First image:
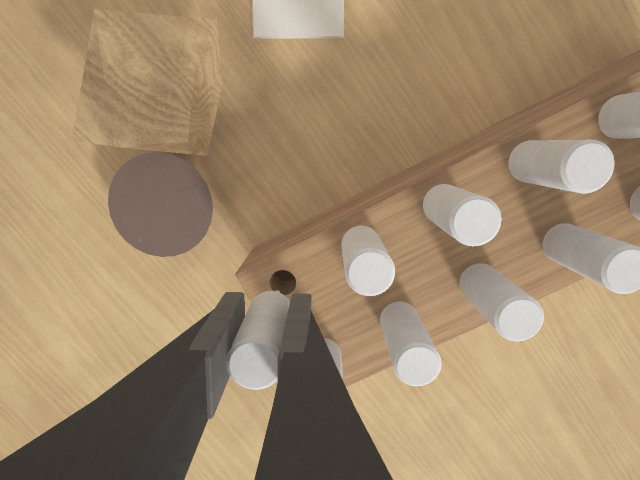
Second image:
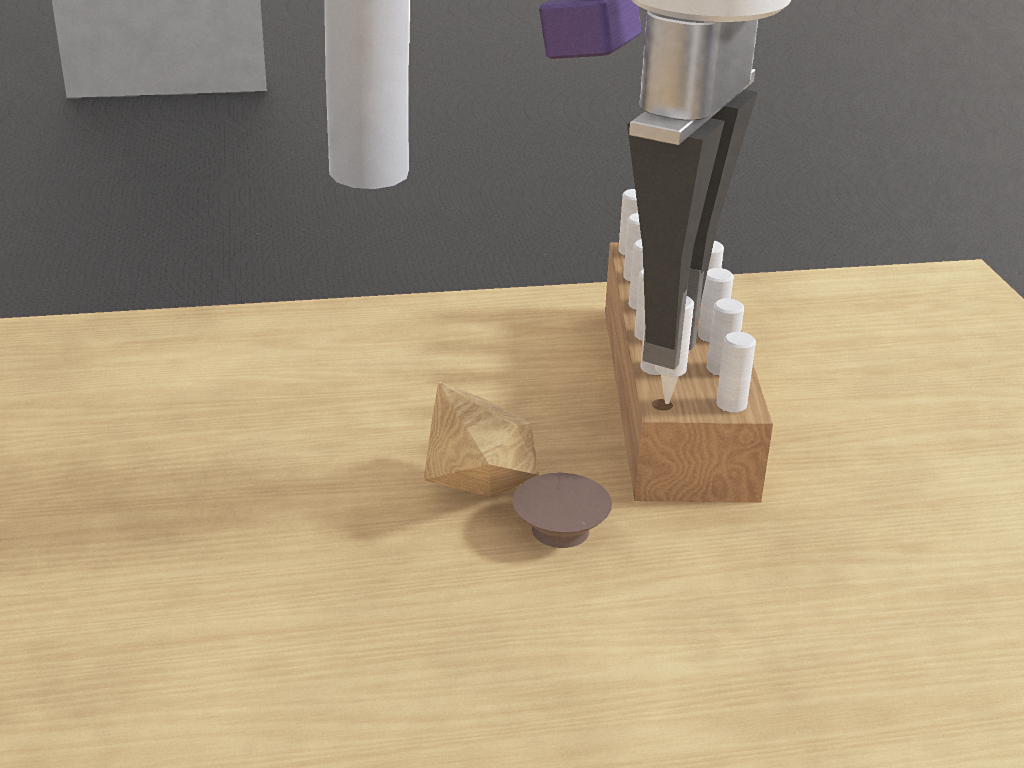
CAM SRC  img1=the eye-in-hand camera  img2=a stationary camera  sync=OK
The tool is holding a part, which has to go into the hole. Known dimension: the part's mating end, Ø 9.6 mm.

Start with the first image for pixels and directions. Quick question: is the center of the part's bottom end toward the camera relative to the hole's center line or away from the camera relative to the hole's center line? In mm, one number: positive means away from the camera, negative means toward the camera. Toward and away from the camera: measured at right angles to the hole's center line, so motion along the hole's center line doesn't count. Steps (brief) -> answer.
The first image: tip at (277, 292), hole at (282, 282)
The second image: tip at (667, 402), hole at (662, 404)
Let g be the gap along the axis, d the offset away from the first image's camera, and s the offset to the right in the first image
s ≈ -0.9 mm
In the first image it looks 4.1 mm out along the axis: 0.33 g + 0.94 d + 0.01 s = 4.1
In the second image it looks 1.1 mm out along the axis: 0.85 g - 0.31 d + 0.43 s = 1.1
Solving: g = 3.0 mm, d = 3.3 mm
=> 3.3
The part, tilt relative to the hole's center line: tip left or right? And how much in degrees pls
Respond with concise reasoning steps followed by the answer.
Tip at (277, 292)
50 mm back along its center line: (257, 356)
If it were straight, that would be at (256, 356)
The difference has a component of 1.1 px right
At about 3.81 px/mm, that's 1.1 / 3.81 = 0.3 mm
Its back end leans asin(0.3 / 50) = 0° that way
=> 0°
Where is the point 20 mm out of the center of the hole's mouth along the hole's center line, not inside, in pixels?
(277, 301)
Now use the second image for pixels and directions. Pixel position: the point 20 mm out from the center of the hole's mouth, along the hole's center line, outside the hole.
(665, 368)
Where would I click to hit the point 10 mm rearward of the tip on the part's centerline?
(668, 384)
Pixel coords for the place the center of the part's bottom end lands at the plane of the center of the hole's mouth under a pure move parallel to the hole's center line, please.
(666, 408)
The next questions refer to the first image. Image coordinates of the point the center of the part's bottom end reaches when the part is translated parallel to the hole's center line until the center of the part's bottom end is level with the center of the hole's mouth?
(278, 289)
